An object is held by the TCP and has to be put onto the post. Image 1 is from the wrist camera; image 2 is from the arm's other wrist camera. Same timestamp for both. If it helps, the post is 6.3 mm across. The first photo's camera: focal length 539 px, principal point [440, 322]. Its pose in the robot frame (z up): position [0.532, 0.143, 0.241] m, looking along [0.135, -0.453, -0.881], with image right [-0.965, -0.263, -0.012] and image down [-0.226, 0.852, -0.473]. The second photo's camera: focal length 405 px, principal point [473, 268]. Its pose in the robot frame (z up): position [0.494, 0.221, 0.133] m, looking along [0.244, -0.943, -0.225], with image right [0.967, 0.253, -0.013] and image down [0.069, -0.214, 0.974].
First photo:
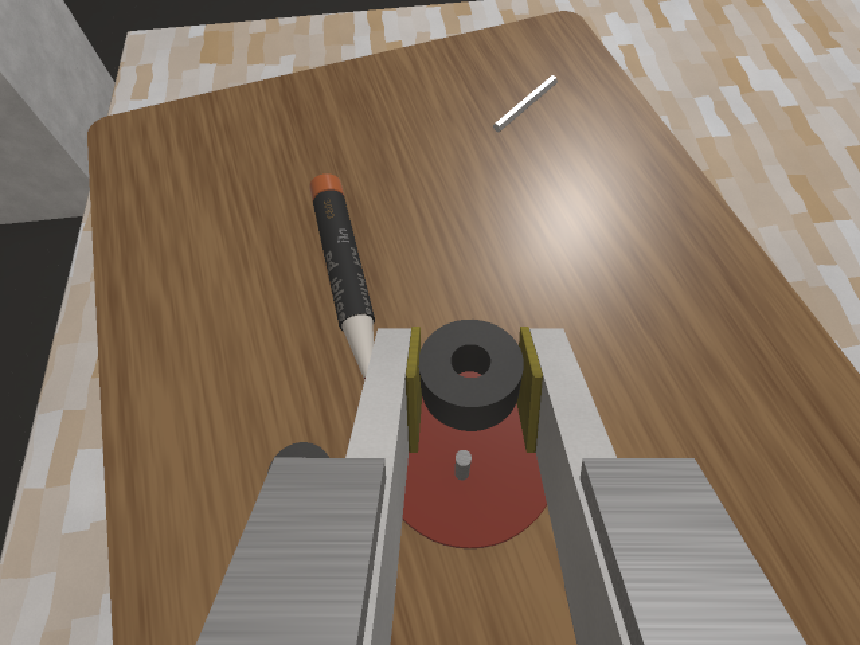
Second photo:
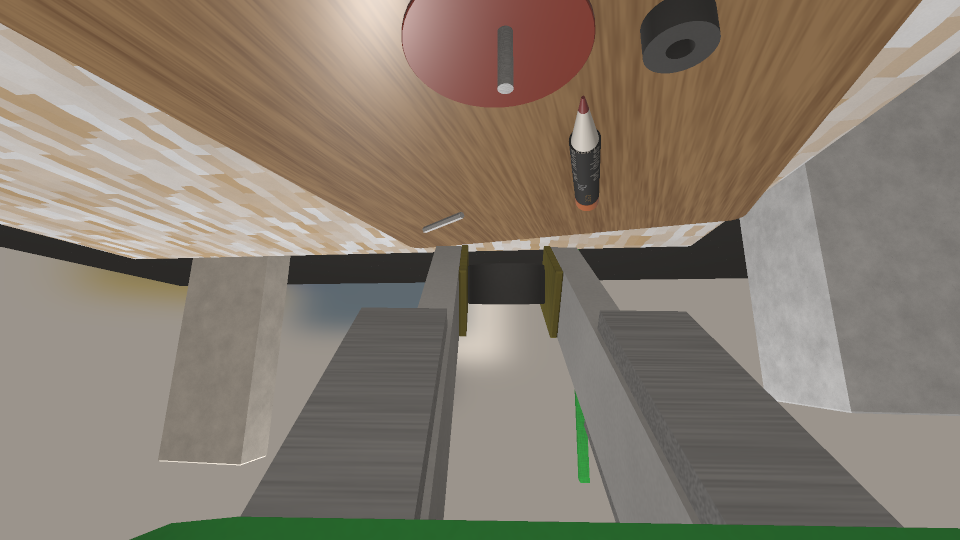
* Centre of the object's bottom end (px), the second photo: [505, 265]
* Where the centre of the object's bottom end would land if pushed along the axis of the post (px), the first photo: [463, 452]
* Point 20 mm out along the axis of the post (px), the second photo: [505, 134]
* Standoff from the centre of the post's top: 71 mm

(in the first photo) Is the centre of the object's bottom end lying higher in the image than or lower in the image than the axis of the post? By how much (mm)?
2 mm higher
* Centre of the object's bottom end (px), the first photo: [469, 387]
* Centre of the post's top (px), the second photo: [505, 88]

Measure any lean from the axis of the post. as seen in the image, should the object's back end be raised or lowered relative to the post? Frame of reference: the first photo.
it should be lowered.
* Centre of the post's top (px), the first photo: [463, 457]
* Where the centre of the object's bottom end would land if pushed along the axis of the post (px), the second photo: [505, 92]
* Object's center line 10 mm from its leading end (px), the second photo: [506, 293]
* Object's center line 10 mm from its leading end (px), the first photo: [470, 367]
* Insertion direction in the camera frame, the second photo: [0.01, -0.97, 0.22]

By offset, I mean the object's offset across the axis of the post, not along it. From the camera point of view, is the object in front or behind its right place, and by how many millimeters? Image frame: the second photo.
Behind, 2 mm

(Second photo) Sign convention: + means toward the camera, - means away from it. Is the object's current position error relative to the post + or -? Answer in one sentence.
The error is -.
